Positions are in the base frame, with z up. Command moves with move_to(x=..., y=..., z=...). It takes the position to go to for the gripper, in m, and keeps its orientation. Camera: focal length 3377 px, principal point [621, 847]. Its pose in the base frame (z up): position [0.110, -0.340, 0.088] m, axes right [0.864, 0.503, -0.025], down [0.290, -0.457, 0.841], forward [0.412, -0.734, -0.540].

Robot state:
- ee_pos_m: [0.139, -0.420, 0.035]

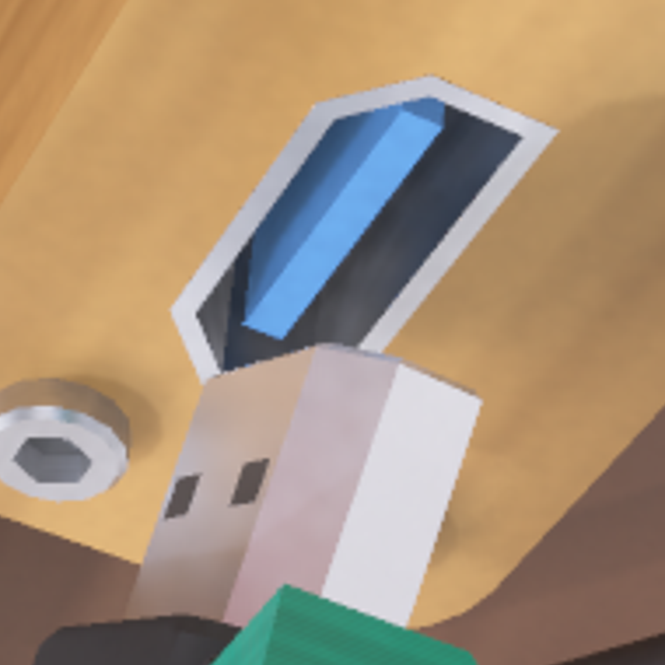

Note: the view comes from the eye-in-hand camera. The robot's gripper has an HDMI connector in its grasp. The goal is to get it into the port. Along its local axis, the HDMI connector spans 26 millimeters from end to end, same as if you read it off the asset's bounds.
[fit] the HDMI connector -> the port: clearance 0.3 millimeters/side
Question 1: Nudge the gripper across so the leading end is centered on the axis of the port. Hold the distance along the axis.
move_to(x=0.139, y=-0.420, z=0.035)
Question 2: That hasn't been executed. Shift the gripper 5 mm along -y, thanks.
move_to(x=0.139, y=-0.425, z=0.035)
